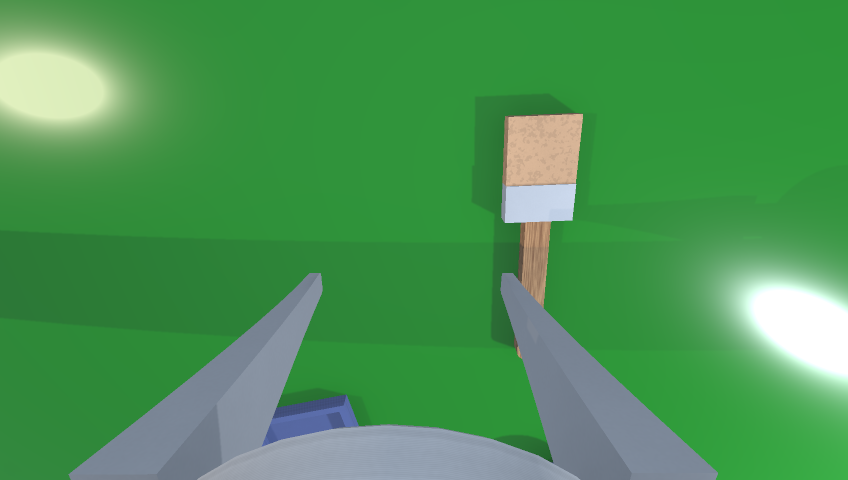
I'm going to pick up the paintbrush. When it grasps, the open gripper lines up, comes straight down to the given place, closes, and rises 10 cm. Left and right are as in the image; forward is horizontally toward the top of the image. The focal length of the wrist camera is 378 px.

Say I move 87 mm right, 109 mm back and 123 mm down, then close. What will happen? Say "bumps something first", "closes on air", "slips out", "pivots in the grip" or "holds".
holds
